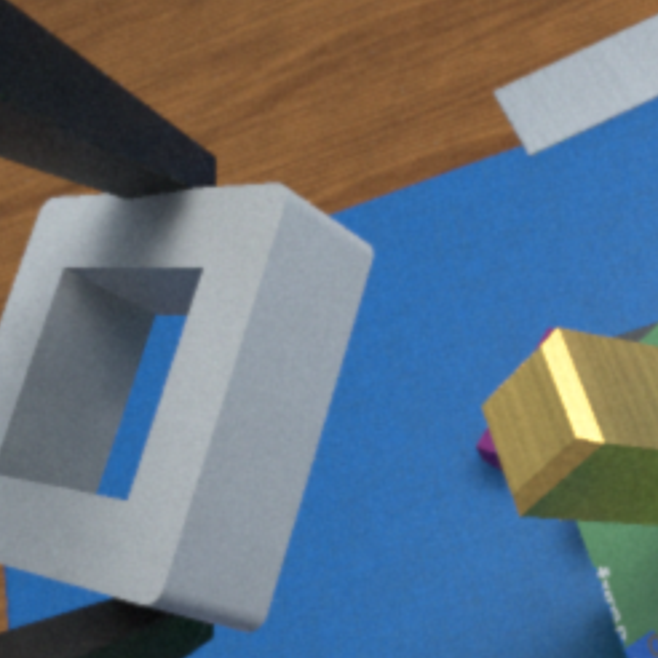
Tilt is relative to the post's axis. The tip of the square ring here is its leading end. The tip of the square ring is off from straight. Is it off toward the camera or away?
away
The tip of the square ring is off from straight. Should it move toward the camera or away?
toward
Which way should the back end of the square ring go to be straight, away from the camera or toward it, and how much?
Away from the camera, 15 degrees.
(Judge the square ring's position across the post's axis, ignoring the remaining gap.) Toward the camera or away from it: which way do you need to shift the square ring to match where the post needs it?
Away
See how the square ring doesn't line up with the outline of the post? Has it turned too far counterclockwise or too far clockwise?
clockwise
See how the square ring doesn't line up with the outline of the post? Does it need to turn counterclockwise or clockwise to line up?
counterclockwise
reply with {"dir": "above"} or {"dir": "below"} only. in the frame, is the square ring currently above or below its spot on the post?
{"dir": "below"}
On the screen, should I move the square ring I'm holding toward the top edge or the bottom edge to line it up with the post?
top
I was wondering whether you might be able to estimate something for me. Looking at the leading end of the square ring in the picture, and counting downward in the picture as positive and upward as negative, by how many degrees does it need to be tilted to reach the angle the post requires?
-14°
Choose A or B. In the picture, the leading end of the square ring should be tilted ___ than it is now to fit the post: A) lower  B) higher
B
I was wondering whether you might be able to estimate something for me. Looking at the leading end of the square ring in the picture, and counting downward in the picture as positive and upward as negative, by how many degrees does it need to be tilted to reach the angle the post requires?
-14°
